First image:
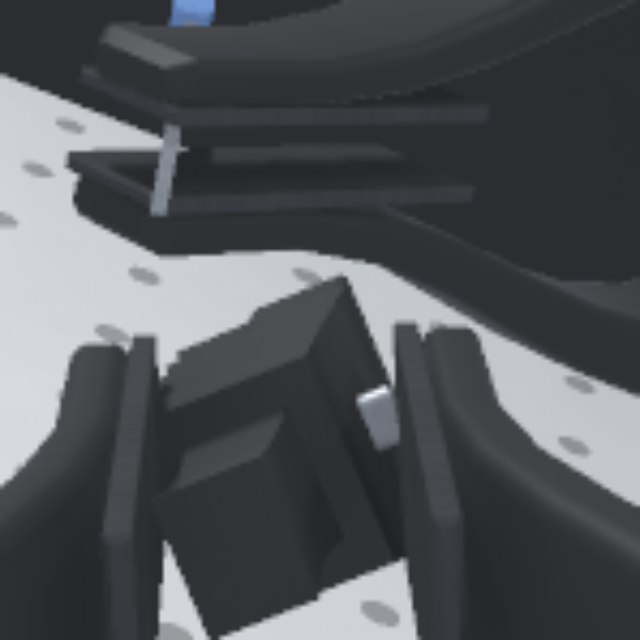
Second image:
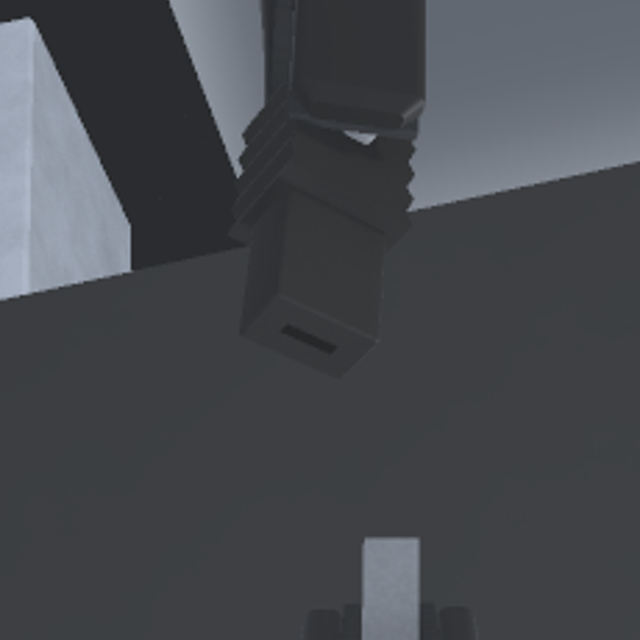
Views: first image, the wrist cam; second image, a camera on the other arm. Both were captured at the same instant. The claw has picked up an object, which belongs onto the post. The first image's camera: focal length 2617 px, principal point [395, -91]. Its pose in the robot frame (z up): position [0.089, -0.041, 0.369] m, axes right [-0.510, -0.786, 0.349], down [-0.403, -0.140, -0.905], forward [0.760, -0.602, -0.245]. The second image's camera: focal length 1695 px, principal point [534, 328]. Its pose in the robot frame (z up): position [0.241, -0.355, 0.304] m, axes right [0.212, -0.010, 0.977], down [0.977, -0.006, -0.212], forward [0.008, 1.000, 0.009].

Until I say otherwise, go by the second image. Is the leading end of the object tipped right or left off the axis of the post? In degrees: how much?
2° left

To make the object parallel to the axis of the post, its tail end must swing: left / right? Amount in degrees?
2° left

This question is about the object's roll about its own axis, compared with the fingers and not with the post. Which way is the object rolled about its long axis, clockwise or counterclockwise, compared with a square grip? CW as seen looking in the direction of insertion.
counterclockwise

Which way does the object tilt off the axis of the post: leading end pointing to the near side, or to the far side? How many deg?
9° to the near side

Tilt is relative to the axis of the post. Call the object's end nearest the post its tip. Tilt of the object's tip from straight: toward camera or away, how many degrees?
Toward, 9°

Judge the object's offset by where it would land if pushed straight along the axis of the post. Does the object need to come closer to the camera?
No.

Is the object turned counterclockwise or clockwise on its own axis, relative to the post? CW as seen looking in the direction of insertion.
counterclockwise

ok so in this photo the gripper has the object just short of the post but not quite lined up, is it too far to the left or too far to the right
too far to the left

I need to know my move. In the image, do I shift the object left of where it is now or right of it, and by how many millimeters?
Right of it, 10 mm
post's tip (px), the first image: [164, 180]
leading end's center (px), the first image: [330, 365]
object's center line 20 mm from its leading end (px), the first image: [296, 430]
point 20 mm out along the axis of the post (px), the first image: [154, 236]
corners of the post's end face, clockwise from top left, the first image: [162, 144], [178, 147], [165, 215], [149, 213]
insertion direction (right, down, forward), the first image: [-0.05, -0.12, 0.99]
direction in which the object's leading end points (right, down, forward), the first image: [0.10, -0.07, 0.99]
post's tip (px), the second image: [391, 540]
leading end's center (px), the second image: [309, 339]
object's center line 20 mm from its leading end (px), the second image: [321, 210]
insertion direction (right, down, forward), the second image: [0.03, 0.84, -0.53]
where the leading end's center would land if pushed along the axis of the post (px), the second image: [303, 474]
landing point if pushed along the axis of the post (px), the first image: [325, 310]

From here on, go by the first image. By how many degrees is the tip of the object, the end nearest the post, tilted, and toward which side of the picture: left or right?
9° to the right

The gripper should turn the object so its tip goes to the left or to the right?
So the tip goes to the left.
